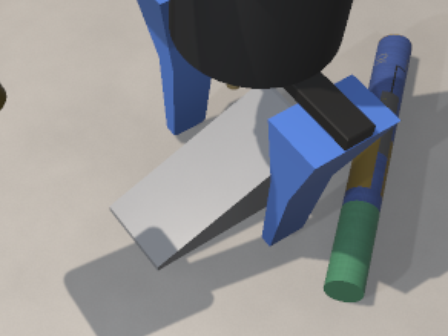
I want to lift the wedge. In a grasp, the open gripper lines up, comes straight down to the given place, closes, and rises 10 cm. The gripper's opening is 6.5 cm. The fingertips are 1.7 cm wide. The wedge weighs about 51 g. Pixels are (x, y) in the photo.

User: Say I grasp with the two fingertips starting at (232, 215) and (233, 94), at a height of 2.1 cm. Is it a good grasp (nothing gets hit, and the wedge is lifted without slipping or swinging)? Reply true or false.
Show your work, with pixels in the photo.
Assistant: Way in: clear.
The fingers overlap it by 1.2 cm from their tips.
They meet a corner or a slope.
That's too steep for friction to hold.
Answer: false
